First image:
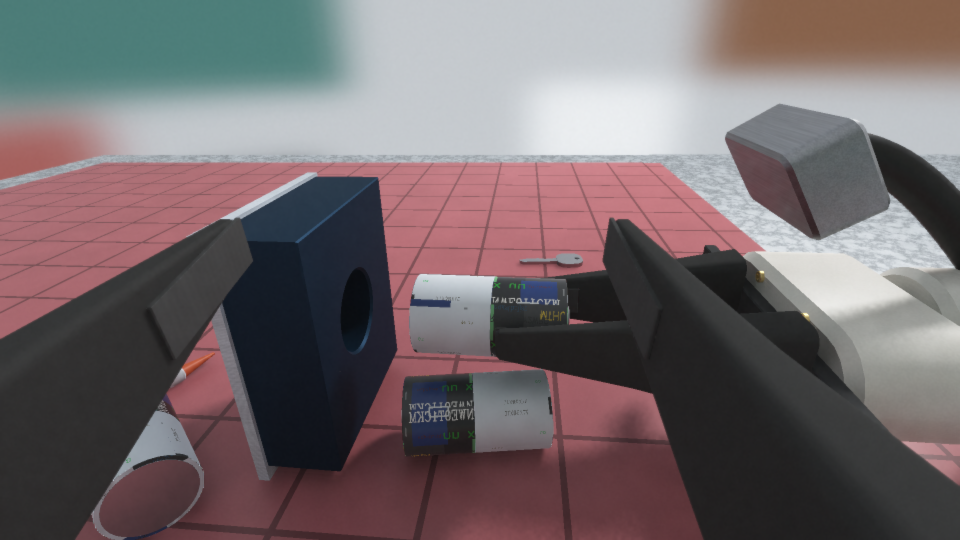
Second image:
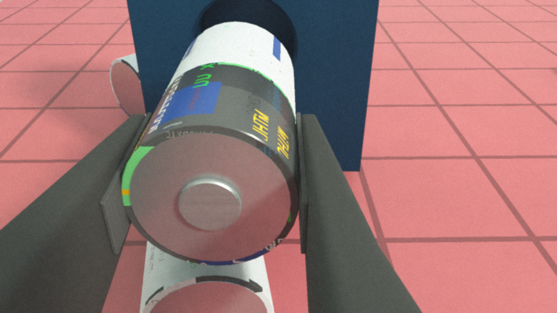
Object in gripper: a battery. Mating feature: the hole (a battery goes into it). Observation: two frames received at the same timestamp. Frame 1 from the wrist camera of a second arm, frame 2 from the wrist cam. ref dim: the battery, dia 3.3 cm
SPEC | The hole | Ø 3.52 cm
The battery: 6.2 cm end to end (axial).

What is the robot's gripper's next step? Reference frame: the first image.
It's lined up and straight, so guide it straight in.
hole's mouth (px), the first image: (358, 310)
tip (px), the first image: (418, 312)
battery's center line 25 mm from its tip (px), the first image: (477, 315)
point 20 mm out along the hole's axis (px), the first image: (403, 312)
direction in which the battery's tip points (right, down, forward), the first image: [-0.99, -0.03, 0.12]
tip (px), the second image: (238, 76)
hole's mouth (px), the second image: (244, 47)
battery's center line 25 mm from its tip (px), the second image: (229, 115)
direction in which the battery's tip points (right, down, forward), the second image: [0.01, -0.53, 0.85]
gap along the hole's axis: 26.6 mm
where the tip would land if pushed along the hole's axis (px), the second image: (244, 47)
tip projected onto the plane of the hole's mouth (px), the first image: (358, 310)
